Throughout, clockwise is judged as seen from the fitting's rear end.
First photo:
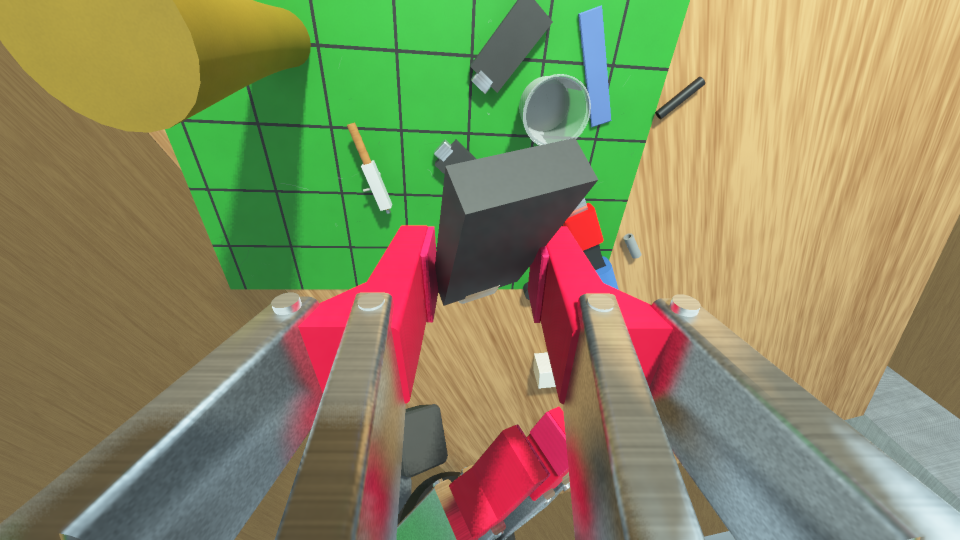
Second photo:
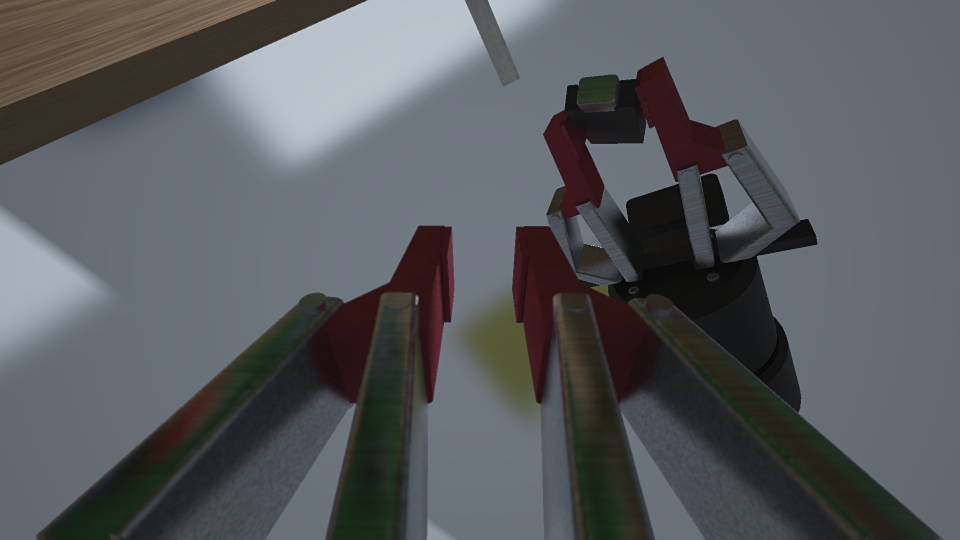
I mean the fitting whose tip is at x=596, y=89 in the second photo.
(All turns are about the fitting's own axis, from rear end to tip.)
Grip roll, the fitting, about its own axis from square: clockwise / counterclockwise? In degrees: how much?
counterclockwise, 22°
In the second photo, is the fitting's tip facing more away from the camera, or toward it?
toward
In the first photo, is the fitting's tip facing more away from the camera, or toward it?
away
